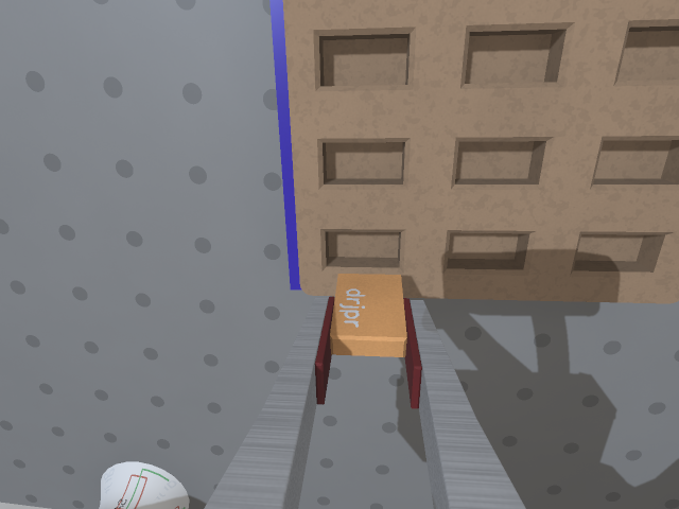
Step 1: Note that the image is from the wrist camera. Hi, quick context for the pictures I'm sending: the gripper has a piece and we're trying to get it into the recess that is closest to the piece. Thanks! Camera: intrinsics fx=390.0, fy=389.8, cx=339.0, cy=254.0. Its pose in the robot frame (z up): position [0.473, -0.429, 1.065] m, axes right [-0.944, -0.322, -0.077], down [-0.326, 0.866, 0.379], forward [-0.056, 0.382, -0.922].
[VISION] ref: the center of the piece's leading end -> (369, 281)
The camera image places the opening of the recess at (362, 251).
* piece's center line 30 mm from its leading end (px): (368, 337)
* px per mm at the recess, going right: 2.4
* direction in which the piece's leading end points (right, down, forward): [0.08, -0.54, 0.84]
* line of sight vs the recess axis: 22°
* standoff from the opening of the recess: 13 mm
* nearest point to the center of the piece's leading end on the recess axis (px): (361, 264)
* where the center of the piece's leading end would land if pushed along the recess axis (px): (369, 268)
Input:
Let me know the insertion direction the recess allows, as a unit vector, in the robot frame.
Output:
[0.00, 0.00, -1.00]
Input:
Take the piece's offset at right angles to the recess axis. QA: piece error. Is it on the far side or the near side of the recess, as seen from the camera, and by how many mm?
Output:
Far side, 7 mm
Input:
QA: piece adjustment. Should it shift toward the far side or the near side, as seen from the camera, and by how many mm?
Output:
Near side, 7 mm
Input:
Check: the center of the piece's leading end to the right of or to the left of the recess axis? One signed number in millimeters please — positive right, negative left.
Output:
3
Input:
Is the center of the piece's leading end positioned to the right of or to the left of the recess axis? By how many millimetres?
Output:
right, 3 mm
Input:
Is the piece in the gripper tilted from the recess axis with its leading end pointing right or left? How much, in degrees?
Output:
0°
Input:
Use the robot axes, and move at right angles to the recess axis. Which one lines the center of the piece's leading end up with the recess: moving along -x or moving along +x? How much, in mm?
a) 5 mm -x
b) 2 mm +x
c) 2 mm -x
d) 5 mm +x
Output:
d
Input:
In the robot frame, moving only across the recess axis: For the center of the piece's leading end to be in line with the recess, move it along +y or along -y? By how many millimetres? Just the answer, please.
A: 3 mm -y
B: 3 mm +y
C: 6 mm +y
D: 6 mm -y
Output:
D
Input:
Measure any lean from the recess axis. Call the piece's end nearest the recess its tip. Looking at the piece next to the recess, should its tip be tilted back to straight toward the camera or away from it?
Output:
Its tip should be tilted back away from the camera.
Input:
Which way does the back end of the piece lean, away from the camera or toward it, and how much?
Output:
Away from the camera, 11 degrees.
